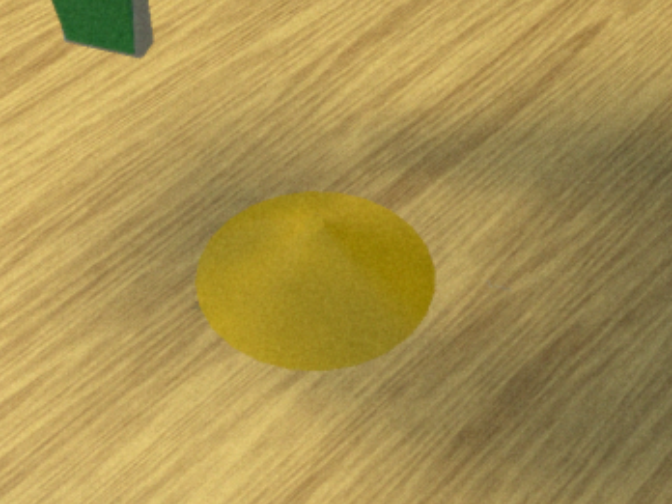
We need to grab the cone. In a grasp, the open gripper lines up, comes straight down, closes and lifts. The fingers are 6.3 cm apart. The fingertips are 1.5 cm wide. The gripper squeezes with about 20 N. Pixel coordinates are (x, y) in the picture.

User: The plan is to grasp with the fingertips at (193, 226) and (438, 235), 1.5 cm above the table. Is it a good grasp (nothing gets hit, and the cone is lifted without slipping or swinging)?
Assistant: No.
